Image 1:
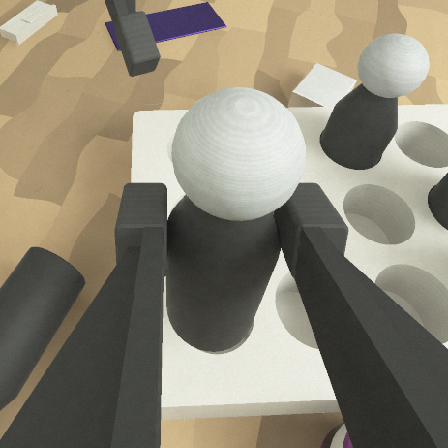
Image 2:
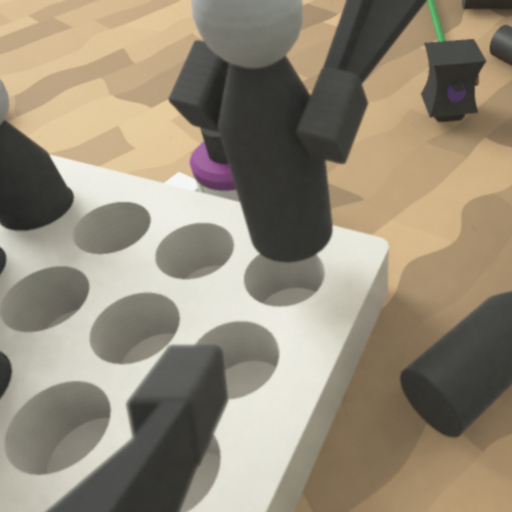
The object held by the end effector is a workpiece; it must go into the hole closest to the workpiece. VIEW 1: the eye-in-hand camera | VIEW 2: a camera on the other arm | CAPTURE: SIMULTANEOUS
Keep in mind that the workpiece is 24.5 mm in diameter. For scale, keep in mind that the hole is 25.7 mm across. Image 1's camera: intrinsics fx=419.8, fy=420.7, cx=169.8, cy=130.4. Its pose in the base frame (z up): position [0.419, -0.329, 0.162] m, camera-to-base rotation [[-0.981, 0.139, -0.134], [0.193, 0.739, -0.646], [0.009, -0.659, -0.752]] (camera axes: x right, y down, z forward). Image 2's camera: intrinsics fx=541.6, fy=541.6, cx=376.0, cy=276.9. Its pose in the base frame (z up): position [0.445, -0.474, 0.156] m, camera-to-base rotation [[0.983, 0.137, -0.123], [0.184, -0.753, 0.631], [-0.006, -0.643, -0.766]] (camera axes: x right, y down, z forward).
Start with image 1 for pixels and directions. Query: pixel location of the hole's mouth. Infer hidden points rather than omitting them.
(214, 309)
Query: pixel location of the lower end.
(210, 305)
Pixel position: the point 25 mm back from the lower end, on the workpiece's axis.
(217, 264)
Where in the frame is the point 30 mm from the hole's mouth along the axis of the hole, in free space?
(223, 270)
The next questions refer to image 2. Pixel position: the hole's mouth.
(284, 274)
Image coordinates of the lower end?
(292, 231)
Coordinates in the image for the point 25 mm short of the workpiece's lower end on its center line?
(279, 166)
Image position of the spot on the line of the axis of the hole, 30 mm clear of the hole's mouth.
(269, 203)
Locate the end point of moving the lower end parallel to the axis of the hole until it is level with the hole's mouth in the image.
(298, 267)
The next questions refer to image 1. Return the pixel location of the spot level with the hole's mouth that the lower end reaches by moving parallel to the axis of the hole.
(205, 323)
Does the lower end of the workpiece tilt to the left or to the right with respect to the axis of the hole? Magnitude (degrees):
right, 1°
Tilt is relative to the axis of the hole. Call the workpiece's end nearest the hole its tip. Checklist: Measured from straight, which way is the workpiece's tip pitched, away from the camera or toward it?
The tip is pitched 2° toward the camera.
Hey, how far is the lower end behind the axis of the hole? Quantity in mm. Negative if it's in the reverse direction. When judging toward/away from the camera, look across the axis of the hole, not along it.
-4.8
